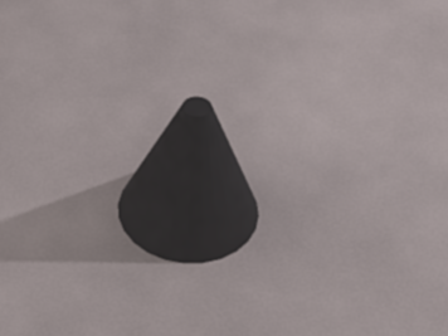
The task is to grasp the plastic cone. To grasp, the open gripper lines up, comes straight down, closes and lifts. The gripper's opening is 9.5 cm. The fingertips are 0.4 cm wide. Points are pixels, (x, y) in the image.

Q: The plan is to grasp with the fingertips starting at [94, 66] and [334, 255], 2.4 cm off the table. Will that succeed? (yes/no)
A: yes
